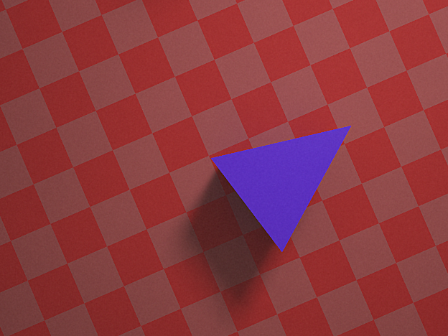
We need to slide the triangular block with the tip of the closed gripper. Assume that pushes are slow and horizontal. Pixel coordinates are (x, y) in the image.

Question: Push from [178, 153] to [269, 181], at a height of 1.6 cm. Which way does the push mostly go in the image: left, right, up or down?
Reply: right

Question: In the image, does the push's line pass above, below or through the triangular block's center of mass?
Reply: Through it

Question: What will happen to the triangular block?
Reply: It slides along with almost no turn.
